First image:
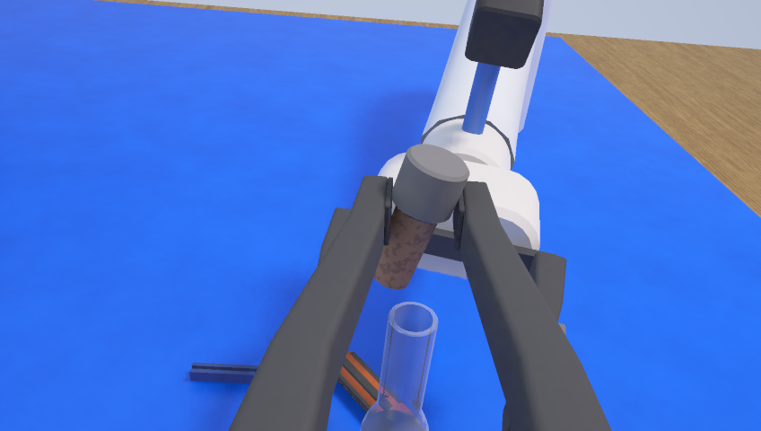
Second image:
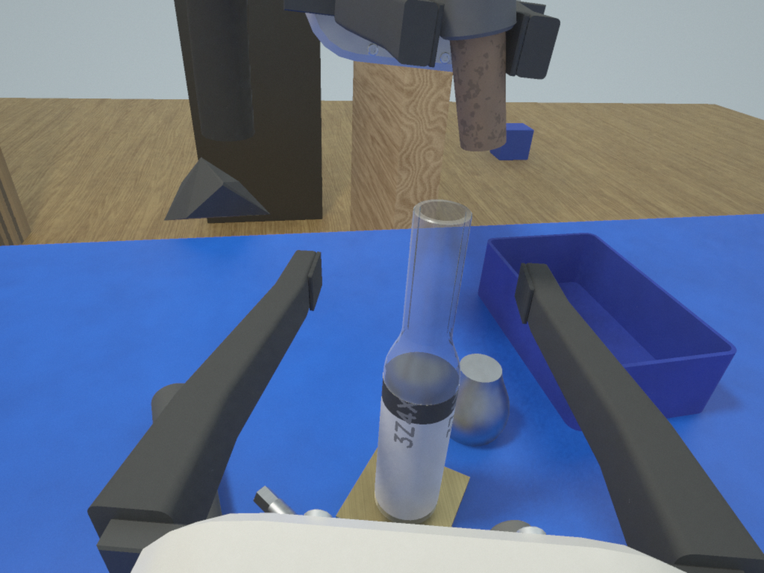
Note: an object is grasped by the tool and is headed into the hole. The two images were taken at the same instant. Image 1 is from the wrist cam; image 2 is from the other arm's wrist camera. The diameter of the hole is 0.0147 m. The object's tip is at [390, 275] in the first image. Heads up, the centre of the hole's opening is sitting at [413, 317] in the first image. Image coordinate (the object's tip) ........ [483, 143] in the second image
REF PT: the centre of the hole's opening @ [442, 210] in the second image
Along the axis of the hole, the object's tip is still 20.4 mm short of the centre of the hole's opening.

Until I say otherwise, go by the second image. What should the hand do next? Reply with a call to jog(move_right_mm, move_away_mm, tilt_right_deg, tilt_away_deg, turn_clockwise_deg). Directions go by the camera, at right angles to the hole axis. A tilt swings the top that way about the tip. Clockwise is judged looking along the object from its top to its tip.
jog(-9.0, -5.6, 12, 3, 0)
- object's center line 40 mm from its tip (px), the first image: [431, 179]
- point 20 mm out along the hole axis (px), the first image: [420, 274]
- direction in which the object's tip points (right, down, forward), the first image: [-0.30, 0.79, 0.53]
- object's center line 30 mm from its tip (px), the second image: [477, 31]
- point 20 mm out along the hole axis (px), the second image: [451, 147]
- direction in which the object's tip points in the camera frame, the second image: [0.16, 0.82, 0.55]
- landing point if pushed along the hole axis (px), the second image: [472, 207]
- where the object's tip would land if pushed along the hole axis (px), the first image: [385, 320]

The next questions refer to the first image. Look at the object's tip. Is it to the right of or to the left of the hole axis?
left

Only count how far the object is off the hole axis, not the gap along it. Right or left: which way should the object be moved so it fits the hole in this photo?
right
